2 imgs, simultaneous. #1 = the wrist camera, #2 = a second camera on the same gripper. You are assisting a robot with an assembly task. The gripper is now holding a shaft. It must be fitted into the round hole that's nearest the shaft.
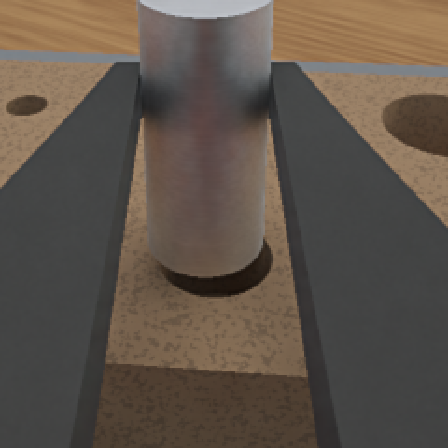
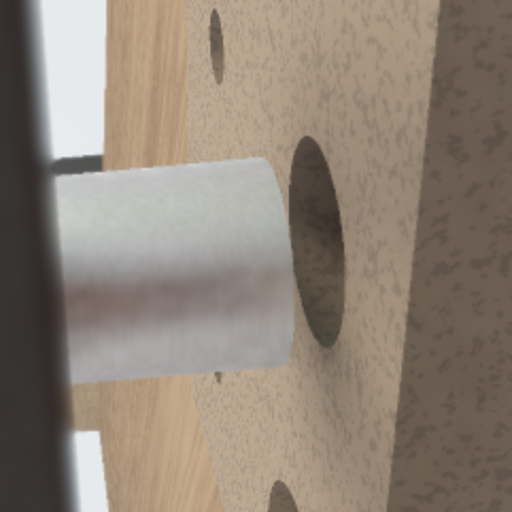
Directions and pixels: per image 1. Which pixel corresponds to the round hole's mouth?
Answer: (215, 255)
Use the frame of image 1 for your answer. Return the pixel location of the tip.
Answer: (205, 236)
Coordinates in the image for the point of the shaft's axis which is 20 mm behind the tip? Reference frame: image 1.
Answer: (205, 147)
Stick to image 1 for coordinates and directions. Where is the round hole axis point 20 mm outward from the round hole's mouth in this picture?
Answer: (215, 169)
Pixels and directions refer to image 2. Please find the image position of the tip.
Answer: (269, 261)
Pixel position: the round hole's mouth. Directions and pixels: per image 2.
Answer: (314, 241)
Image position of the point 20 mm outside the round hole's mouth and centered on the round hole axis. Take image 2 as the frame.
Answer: (123, 259)
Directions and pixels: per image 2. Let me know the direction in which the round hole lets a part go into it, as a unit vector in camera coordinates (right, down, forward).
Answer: [0.99, -0.09, -0.04]
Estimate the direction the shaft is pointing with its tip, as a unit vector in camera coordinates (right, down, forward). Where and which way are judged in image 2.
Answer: [0.99, -0.09, -0.06]
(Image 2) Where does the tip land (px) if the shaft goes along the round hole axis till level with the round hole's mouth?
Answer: (314, 257)
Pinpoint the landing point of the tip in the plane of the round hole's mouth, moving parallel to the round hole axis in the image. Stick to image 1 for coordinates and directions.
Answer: (205, 255)
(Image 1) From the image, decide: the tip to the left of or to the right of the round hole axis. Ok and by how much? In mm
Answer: 1.8 mm left
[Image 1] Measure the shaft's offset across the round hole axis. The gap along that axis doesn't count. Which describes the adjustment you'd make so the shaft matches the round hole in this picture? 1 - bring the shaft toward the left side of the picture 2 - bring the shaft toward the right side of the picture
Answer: 2
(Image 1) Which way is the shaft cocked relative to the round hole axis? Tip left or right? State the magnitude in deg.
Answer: 0°
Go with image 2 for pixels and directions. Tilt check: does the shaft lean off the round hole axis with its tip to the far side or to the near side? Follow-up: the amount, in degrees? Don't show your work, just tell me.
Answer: 1° to the near side
